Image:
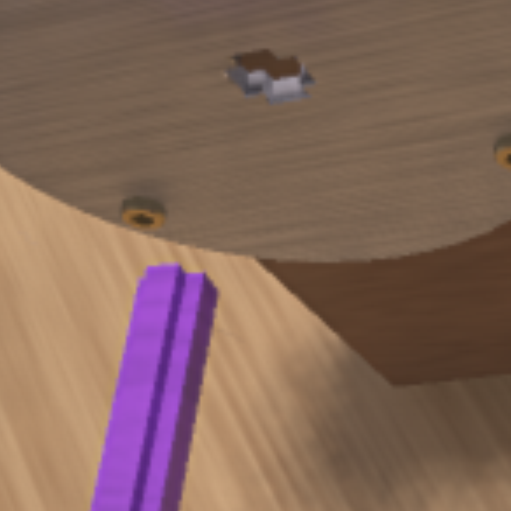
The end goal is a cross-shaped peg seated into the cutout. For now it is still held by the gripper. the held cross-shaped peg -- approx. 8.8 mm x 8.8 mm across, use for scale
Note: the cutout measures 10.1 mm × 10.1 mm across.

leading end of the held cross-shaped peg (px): [179, 284]
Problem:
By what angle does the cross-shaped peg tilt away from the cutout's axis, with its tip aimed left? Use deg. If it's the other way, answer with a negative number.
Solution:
-2
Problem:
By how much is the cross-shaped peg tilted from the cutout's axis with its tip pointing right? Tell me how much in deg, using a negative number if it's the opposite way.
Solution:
2
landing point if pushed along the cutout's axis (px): [206, 103]
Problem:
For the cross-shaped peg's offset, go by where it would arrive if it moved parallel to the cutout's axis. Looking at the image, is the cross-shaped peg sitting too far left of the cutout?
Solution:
Yes
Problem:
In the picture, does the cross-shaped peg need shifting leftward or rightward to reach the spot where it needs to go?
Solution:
It needs shifting rightward.
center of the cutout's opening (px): [269, 77]
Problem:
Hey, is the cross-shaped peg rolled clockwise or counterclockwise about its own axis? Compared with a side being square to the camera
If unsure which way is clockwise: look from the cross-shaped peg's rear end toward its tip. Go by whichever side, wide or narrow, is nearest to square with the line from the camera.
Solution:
counterclockwise
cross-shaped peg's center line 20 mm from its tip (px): [151, 427]
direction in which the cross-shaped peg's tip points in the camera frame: [0.05, -0.90, 0.44]
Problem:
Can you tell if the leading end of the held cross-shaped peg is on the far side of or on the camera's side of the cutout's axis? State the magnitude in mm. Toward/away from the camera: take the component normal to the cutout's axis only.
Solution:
9 mm to the far side
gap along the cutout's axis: 27 mm
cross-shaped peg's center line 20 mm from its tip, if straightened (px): [157, 433]
